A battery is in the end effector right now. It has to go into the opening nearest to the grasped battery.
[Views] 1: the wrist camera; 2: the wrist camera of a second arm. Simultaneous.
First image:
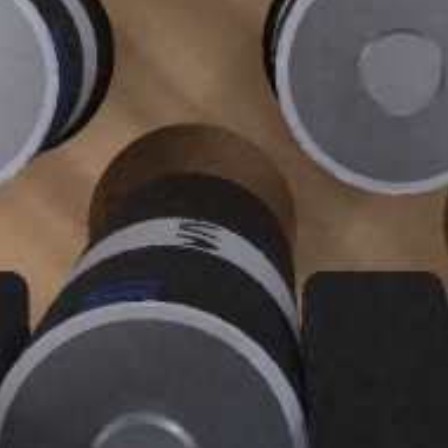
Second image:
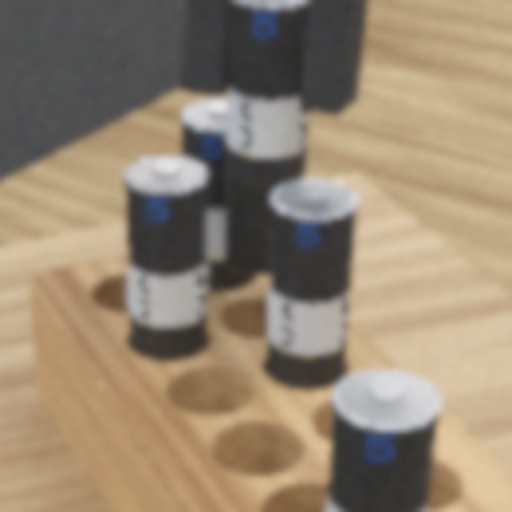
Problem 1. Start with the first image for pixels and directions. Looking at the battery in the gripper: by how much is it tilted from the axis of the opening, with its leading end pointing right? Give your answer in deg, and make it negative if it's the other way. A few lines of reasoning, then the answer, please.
Leading end at (190, 274)
30 mm back along its center line: (168, 367)
If it were straight, that would be at (170, 364)
The difference has a component of 2.0 px left
At about 18.72 px/mm, that's 2.0 / 18.72 = 0.1 mm
Its rear end leans asin(0.1 / 30) = 0° that way
So: 0
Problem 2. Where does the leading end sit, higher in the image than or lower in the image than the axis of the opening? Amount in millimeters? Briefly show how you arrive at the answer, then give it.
Leading end at (190, 274), opening at (192, 227)
Gap along the axis ≈ 11.9 mm
Pushed straight in, it lands at (196, 249)
Its miss has a component of 22.0 px down in the image
Scale that way ≈ 13.22 px/mm
Offset = 22.0 / 13.22 = 1.7 mm
So: lower, 1.7 mm
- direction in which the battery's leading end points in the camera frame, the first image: [0.00, -0.07, 1.00]
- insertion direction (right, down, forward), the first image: [0.00, -0.07, 1.00]
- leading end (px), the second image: (263, 257)
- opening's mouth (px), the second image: (259, 317)
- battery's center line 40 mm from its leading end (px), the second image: (270, 48)
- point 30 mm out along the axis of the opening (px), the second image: (264, 172)
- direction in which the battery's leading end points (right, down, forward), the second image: [0.01, 0.80, 0.60]
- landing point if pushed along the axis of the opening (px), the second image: (261, 313)
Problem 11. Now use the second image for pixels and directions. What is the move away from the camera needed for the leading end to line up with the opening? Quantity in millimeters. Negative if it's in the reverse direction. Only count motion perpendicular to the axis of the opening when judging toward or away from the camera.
-1.7
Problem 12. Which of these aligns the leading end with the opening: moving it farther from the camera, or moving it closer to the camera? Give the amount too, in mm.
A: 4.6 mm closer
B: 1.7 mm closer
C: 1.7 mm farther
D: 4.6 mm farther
B
